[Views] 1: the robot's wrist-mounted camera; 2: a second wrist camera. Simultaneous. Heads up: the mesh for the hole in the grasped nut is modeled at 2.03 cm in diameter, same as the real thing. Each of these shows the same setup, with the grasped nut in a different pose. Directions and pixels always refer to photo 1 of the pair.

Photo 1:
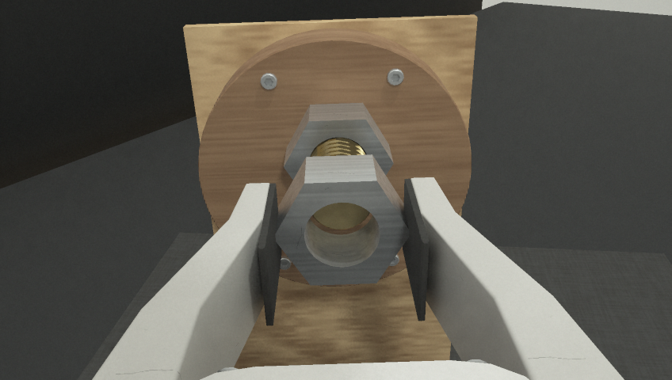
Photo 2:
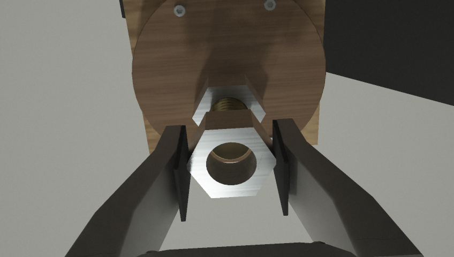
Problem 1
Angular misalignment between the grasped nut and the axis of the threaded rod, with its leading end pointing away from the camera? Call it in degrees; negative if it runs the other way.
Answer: 0
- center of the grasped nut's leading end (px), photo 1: (340, 205)
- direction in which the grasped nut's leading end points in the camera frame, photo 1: [-0.01, -0.46, 0.89]

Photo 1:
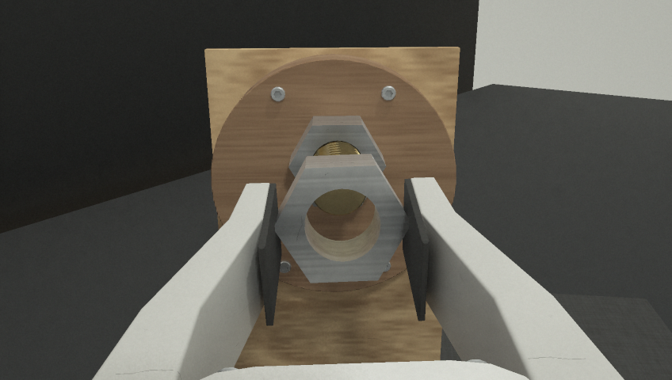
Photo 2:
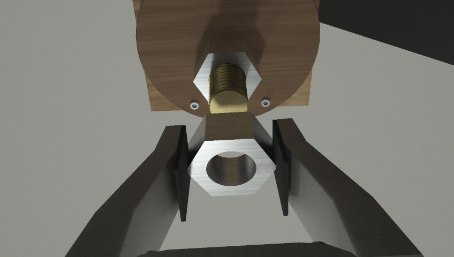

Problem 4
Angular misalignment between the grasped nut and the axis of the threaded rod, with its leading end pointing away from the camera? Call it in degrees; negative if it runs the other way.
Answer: 5
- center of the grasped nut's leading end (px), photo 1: (340, 208)
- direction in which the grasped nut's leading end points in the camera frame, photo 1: [-0.02, -0.25, 0.97]

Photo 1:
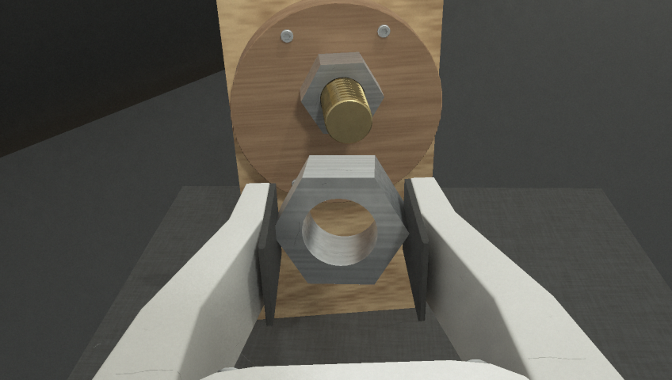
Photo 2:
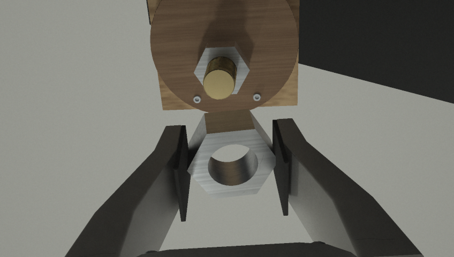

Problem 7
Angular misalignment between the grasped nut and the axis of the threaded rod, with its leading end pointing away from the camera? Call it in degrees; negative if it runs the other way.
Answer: 7
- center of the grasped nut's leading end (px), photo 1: (343, 205)
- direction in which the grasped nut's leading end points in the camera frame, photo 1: [0.08, -0.41, 0.91]

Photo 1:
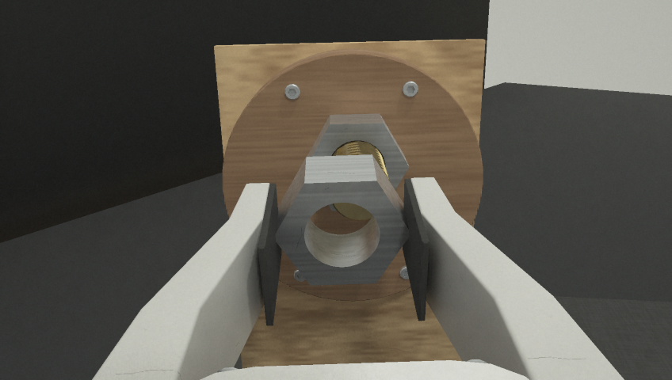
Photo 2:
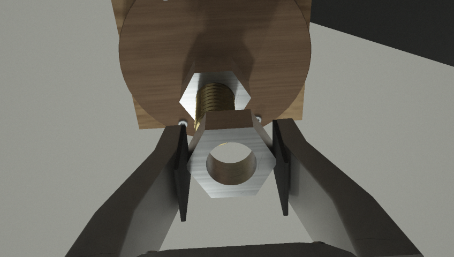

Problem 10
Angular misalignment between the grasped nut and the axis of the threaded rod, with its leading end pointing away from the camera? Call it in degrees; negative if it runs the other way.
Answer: -8
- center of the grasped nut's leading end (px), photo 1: (340, 205)
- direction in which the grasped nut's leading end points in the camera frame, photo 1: [-0.01, -0.46, 0.89]

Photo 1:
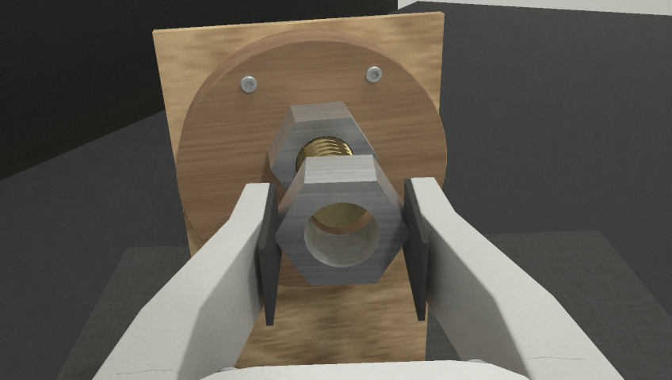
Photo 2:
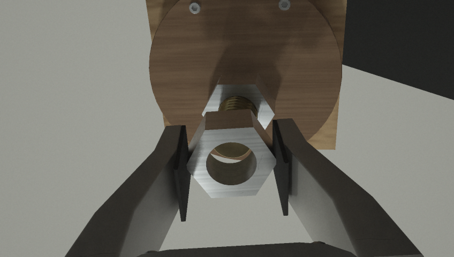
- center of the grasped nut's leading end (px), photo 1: (340, 205)
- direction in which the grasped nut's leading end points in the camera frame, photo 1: [-0.01, -0.46, 0.89]

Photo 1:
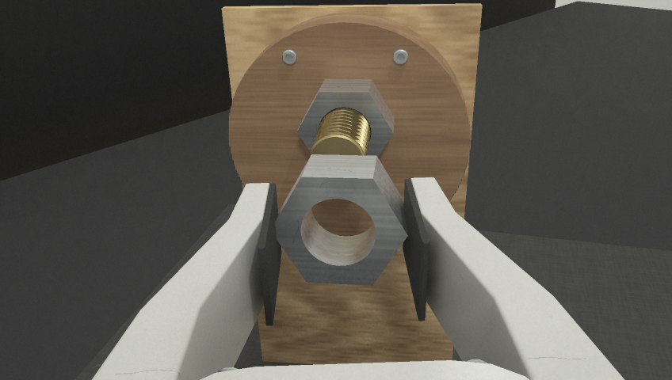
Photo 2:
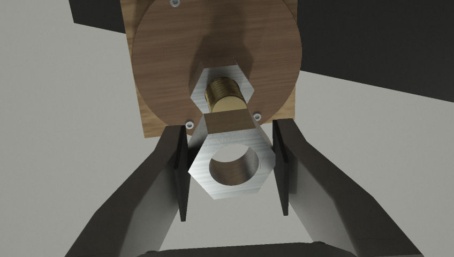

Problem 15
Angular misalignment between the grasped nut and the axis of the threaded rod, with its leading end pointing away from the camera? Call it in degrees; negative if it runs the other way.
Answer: 3
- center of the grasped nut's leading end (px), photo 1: (344, 205)
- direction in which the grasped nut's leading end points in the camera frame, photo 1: [0.13, -0.41, 0.90]
